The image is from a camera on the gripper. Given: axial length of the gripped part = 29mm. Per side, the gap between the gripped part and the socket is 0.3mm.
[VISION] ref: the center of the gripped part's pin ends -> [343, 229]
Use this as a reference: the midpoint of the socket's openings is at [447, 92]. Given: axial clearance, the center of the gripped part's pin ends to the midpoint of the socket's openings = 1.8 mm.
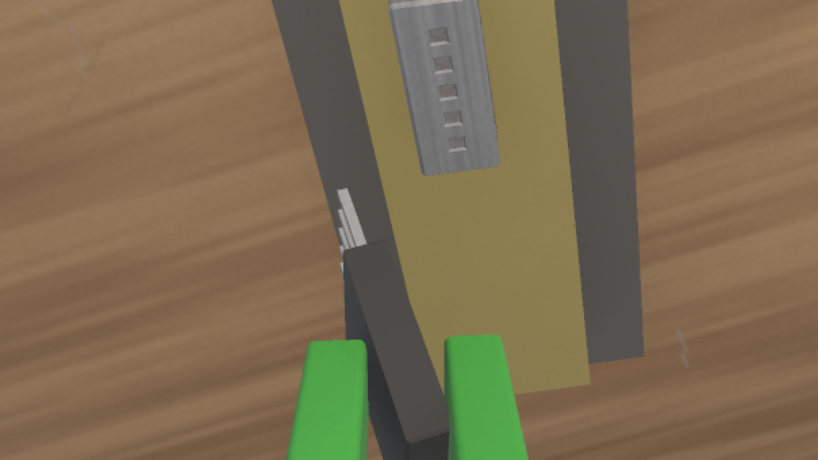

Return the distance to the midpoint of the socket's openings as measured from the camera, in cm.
11.9 cm

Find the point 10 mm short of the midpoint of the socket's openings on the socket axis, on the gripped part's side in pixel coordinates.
[451, 157]

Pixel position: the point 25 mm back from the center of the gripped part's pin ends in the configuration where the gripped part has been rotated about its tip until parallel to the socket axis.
[335, 422]

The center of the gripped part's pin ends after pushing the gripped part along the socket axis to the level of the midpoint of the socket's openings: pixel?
[344, 218]

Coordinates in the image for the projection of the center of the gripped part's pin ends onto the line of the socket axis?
[448, 103]

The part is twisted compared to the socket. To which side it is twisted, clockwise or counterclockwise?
Clockwise

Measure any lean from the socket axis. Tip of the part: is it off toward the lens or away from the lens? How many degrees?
Toward the lens, 11.9°

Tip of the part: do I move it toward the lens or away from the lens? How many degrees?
Away from the lens, 11.9°

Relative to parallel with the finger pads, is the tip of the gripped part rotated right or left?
left

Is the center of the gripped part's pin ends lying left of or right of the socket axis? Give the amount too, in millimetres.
left, 11 mm

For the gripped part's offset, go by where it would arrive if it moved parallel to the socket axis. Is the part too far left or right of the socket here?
left

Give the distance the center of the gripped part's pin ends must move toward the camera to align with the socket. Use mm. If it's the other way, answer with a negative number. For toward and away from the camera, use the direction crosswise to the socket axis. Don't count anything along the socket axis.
17

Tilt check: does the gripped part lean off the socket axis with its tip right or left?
left

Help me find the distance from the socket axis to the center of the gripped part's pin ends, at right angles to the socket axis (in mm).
21 mm
